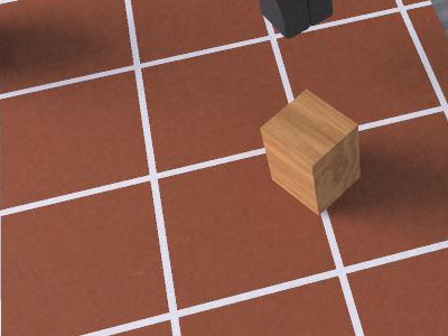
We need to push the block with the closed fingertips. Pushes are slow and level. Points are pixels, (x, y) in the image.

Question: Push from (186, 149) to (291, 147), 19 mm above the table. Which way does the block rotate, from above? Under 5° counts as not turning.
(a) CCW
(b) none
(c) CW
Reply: b
